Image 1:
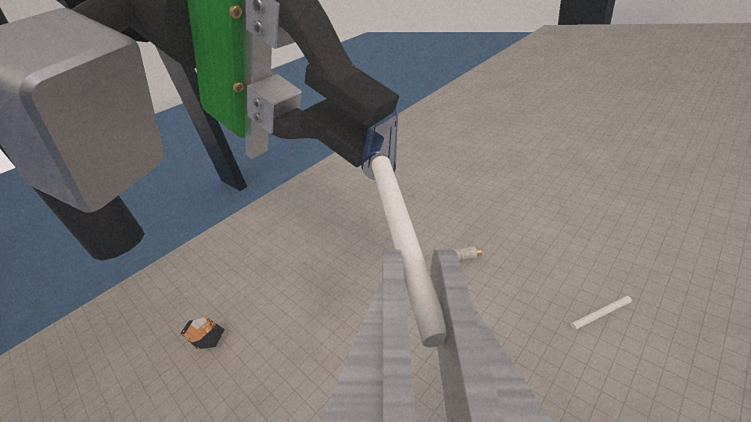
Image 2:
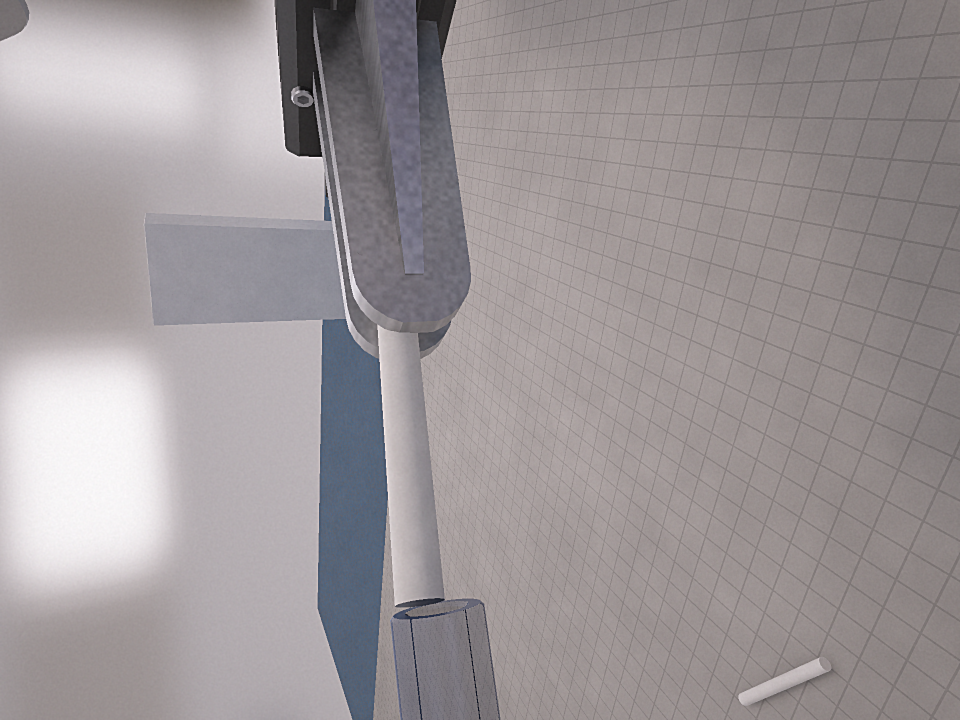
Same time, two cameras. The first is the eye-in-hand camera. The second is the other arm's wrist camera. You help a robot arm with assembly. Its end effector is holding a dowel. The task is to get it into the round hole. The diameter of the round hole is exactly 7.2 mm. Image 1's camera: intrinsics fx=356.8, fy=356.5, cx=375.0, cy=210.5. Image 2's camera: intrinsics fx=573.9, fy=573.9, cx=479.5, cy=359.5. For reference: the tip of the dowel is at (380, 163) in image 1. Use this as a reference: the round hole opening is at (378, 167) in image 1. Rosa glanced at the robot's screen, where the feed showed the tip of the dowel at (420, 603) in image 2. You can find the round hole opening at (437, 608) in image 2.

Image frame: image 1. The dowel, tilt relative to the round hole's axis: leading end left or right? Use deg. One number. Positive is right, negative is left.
-15
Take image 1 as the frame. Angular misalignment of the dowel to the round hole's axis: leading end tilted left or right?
Left
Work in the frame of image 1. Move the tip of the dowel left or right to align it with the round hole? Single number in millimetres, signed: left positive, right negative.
+1
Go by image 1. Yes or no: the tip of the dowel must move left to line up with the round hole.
Yes
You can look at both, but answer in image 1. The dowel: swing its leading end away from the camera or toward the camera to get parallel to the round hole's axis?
Away
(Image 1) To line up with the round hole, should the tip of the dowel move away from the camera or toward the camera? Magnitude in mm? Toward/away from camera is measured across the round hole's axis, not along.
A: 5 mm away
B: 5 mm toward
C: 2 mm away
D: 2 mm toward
C
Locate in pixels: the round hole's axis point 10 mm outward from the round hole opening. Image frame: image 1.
(376, 183)
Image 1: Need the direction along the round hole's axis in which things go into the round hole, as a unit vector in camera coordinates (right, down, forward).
[0.07, -0.64, 0.76]
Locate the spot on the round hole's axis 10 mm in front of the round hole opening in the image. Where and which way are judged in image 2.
(427, 528)
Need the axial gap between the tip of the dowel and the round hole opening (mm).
1 mm
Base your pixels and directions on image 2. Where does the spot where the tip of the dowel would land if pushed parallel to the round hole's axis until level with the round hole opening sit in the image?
(420, 610)
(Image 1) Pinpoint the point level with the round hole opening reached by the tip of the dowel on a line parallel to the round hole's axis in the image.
(380, 162)
